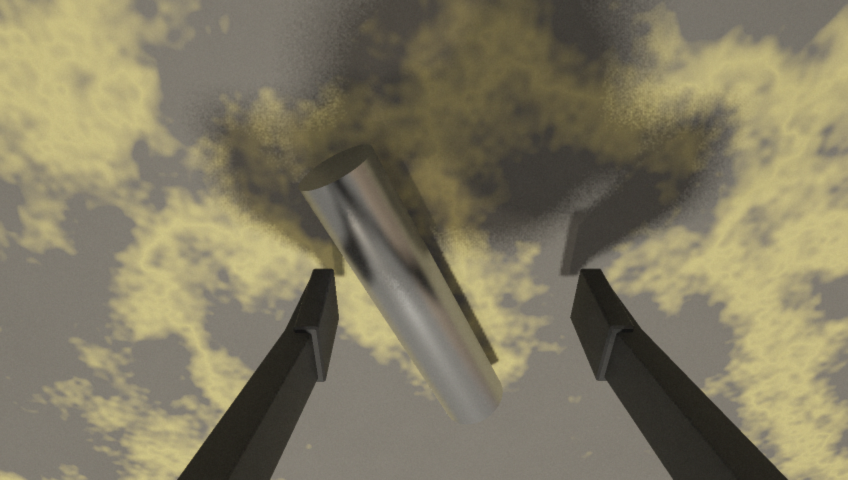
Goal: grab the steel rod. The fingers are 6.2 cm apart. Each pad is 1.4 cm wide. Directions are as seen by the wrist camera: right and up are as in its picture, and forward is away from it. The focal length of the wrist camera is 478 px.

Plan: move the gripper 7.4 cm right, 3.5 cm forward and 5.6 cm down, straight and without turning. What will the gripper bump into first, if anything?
The steel rod

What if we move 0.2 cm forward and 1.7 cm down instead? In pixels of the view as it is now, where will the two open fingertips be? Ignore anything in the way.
(338, 357) and (571, 356)

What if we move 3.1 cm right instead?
(455, 294) and (691, 293)
